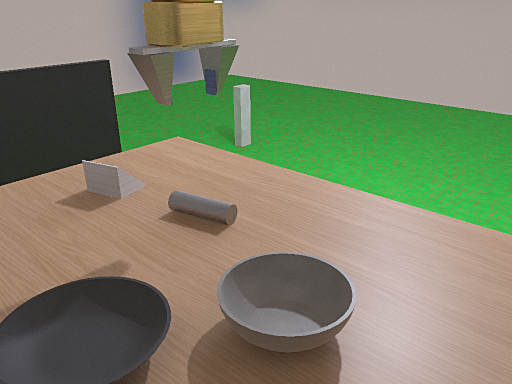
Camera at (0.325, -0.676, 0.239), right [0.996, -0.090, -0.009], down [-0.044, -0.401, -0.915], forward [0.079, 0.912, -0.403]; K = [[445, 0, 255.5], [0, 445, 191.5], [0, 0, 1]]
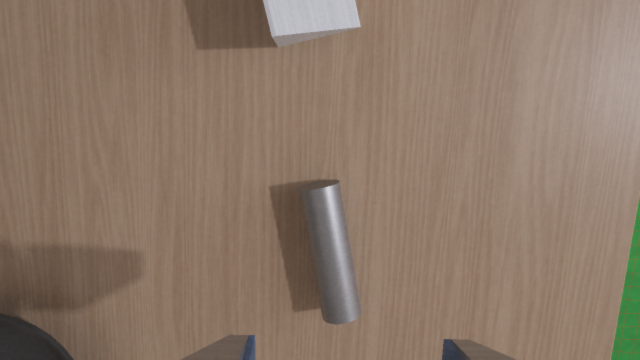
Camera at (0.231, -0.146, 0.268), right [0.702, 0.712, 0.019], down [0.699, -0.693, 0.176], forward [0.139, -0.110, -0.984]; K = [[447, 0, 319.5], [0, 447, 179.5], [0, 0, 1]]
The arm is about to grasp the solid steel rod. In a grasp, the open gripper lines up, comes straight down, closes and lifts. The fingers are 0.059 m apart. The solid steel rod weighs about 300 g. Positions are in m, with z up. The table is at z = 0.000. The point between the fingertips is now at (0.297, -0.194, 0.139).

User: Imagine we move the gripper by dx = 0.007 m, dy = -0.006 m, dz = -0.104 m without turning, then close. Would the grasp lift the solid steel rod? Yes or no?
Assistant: No
